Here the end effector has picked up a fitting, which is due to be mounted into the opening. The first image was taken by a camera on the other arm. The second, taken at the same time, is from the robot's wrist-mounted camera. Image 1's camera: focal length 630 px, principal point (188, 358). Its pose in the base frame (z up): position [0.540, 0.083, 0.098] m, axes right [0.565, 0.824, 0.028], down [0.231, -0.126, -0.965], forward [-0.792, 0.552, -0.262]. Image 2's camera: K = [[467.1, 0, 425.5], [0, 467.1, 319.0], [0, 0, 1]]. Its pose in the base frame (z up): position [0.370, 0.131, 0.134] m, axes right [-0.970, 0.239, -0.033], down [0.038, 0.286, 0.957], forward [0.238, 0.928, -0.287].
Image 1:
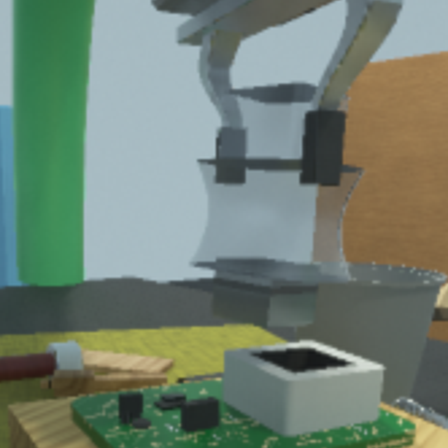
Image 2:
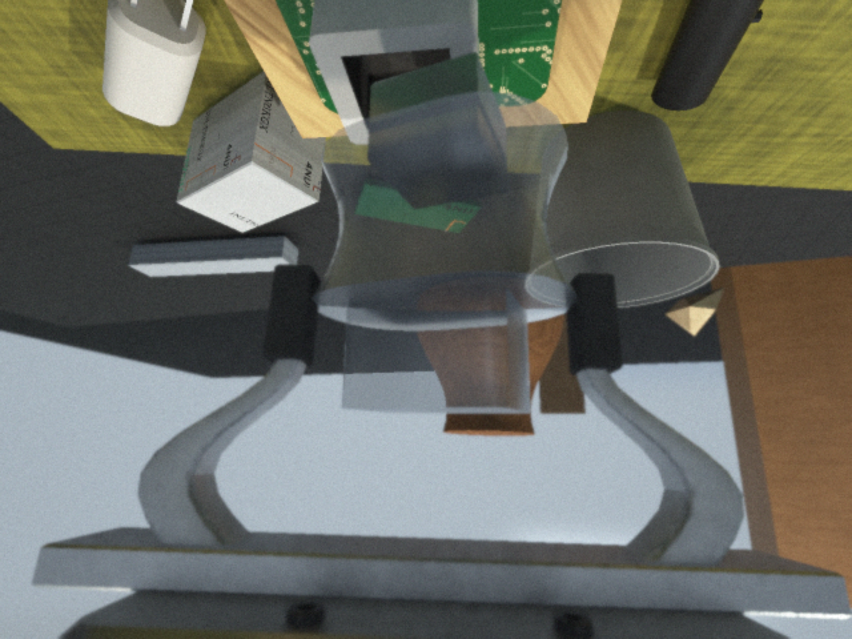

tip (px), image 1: (262, 320)
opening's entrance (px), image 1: (301, 358)
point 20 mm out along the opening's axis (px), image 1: (306, 296)
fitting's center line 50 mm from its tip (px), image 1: (278, 158)
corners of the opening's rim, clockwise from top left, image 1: (246, 353), (308, 346), (359, 364), (293, 373)
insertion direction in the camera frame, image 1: [-0.03, 0.96, 0.26]
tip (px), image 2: (442, 102)
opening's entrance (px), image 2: (403, 93)
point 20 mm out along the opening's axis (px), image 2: (399, 161)
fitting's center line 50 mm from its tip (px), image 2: (440, 317)
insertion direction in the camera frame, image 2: [0.03, -0.96, 0.29]
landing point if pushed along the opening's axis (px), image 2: (443, 63)
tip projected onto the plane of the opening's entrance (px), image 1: (260, 353)

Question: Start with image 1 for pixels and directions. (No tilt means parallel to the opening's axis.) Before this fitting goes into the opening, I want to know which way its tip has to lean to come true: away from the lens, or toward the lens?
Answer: Away from the lens

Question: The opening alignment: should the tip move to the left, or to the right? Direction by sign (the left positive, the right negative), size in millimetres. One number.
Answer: -13.3

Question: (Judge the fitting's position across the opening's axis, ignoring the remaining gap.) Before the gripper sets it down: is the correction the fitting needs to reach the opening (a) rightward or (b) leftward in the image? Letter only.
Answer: a

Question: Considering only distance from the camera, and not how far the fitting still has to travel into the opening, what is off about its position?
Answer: It is too far from the camera

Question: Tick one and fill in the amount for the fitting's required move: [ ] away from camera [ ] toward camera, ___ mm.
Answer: Toward camera, 3.6 mm

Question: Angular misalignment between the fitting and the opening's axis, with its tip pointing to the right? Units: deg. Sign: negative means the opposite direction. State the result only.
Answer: -2

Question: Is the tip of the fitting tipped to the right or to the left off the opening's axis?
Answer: left

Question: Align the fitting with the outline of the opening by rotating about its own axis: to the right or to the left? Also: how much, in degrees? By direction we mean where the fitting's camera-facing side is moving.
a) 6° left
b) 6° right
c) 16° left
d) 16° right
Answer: c

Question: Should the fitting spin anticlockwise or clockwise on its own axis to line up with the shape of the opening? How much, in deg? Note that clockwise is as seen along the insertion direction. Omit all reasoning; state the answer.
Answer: clockwise, 16°

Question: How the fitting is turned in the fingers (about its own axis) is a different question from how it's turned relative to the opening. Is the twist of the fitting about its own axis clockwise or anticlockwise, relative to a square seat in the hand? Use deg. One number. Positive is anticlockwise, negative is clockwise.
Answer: 23

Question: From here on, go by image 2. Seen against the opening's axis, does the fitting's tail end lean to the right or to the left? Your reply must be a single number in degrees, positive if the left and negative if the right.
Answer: -1

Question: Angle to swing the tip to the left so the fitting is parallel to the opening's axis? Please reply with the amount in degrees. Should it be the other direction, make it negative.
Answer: -1
